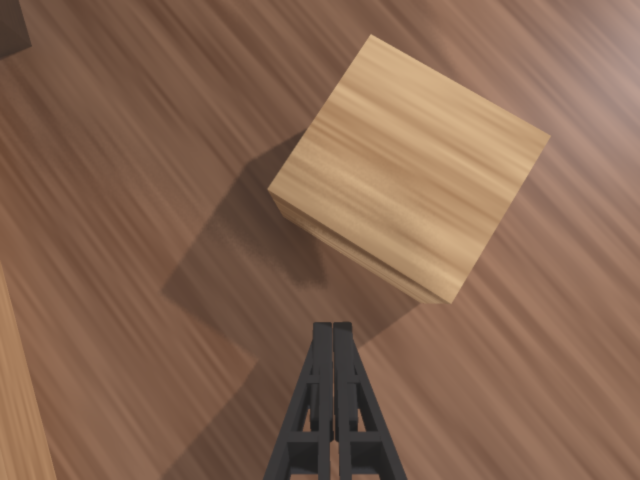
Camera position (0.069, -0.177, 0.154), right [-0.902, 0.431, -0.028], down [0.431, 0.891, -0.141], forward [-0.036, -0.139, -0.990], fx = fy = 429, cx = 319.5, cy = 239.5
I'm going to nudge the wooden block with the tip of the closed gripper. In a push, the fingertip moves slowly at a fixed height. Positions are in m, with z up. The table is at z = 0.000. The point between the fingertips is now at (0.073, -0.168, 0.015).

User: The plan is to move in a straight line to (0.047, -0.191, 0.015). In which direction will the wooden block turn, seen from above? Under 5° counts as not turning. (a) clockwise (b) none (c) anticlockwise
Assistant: b

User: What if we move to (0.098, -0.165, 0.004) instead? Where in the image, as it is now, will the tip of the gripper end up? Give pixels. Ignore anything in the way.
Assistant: (270, 373)

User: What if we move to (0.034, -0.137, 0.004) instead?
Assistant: (478, 366)

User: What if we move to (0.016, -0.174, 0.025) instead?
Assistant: (496, 235)
